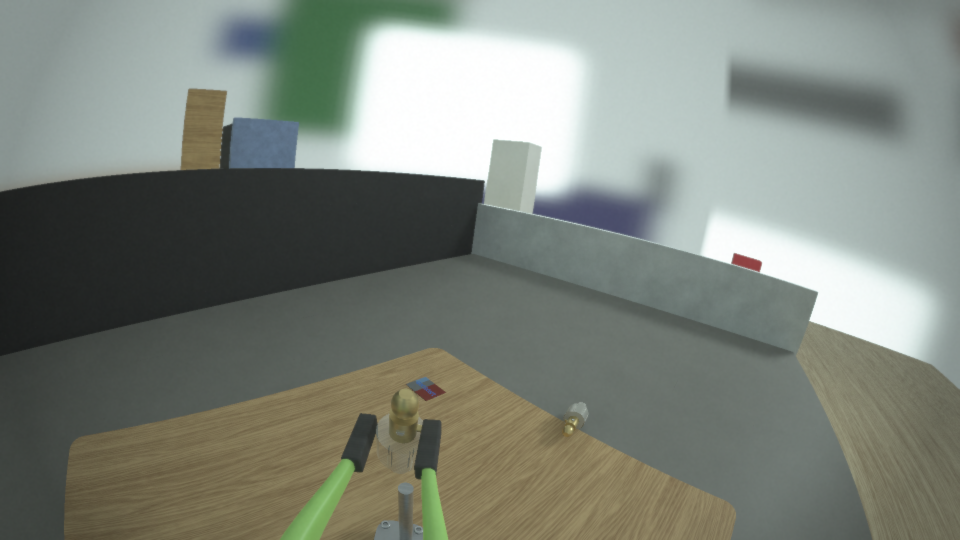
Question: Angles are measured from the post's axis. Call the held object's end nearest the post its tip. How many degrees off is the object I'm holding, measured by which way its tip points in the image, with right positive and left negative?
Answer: -2°
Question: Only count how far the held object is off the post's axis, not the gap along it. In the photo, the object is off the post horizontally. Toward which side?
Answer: The left side
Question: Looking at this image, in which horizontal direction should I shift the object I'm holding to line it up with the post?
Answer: To the right.
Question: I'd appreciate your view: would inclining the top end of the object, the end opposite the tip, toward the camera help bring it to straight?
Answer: No
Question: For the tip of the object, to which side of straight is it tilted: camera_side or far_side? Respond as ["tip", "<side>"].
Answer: ["tip", "far_side"]
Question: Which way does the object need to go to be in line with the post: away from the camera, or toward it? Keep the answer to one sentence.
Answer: It needs to go toward the camera.
